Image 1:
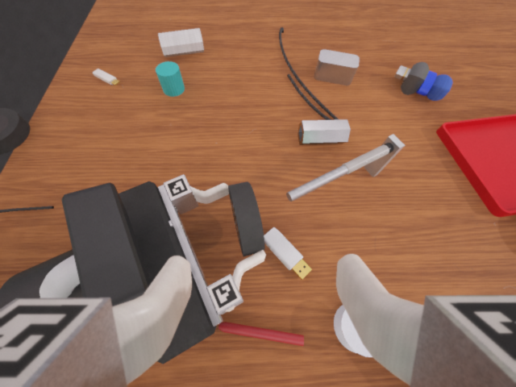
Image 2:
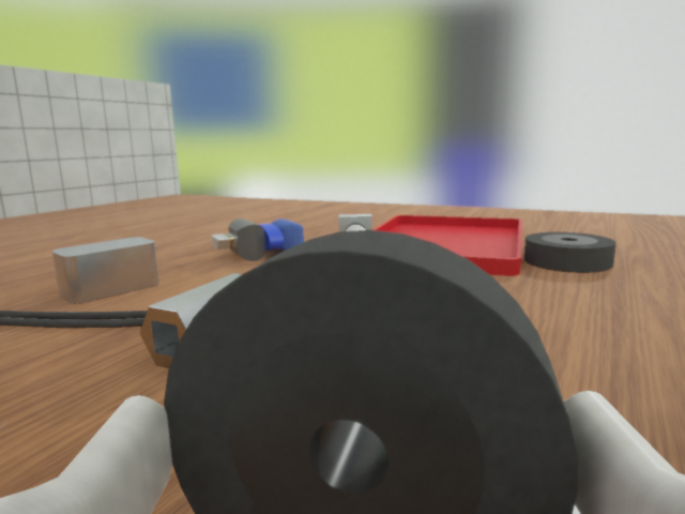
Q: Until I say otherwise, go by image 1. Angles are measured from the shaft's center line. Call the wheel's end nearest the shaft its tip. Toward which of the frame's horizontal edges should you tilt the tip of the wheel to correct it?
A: Toward the top edge
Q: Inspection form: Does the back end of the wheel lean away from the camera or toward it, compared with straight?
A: The back end leans 4° away from the camera.
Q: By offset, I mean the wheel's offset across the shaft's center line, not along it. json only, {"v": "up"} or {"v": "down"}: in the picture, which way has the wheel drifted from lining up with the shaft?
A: {"v": "down"}
